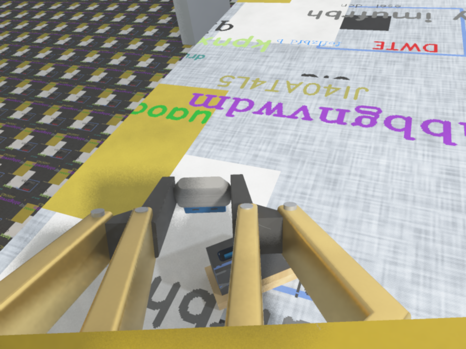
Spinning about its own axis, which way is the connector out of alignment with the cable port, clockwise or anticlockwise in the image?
It's out clockwise.
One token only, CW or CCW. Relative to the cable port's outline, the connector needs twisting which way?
CCW
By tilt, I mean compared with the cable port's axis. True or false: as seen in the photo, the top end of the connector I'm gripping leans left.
False
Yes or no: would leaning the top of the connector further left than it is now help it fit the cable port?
yes
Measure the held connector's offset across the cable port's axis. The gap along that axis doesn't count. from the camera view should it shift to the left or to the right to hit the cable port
to the right
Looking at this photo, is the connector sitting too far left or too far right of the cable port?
It's sitting too far left.
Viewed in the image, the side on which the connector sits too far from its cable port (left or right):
Left
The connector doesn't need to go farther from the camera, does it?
No, it doesn't.
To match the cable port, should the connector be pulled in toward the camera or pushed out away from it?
Pulled in
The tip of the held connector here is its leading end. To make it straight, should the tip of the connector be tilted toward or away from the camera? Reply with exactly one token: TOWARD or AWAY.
TOWARD
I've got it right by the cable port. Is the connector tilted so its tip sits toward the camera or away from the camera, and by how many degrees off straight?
Tip away from the camera, 18°
